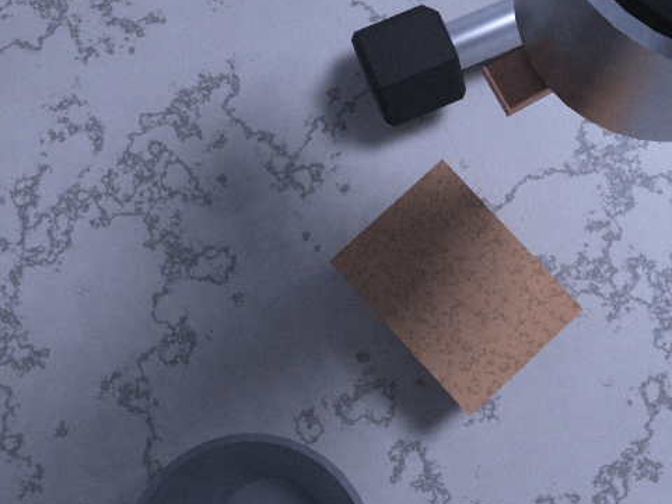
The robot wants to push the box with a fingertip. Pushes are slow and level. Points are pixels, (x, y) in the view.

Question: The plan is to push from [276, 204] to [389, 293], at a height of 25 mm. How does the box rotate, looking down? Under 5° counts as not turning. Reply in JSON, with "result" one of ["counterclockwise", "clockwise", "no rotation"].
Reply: {"result": "counterclockwise"}
